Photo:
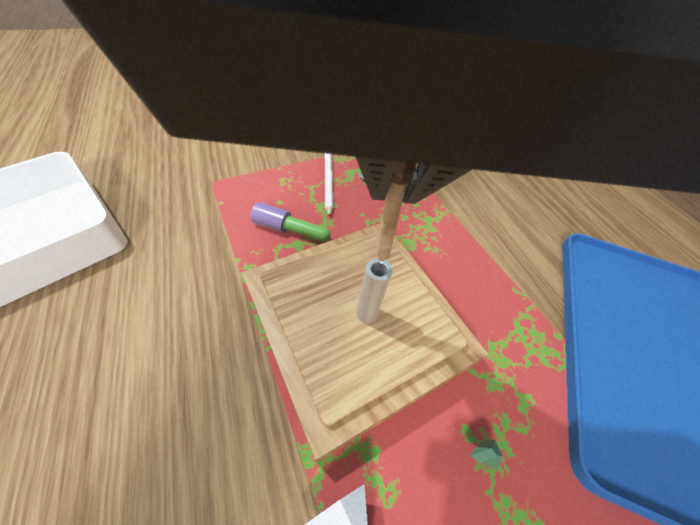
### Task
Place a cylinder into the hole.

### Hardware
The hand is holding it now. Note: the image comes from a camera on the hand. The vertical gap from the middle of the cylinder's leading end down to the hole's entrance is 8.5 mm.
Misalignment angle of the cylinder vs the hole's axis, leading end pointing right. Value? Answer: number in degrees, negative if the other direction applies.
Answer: 2

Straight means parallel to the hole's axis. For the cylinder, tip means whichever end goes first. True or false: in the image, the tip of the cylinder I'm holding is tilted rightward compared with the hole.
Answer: True

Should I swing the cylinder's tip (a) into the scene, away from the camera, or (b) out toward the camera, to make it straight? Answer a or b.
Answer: a

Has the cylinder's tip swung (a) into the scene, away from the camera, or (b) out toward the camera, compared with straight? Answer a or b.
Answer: b

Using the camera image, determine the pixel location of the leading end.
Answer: (381, 259)

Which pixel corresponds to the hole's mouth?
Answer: (379, 268)

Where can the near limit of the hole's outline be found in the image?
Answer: (377, 275)

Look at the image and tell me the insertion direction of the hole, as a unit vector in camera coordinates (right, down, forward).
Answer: [-0.08, 0.60, 0.80]

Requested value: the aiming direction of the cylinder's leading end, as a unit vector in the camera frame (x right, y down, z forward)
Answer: [-0.07, 0.68, 0.73]

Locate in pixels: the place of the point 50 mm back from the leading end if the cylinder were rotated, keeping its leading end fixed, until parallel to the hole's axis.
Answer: (401, 186)

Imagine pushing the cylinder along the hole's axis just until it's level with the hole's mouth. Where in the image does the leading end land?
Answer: (378, 268)

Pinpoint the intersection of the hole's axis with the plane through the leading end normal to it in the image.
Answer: (381, 259)
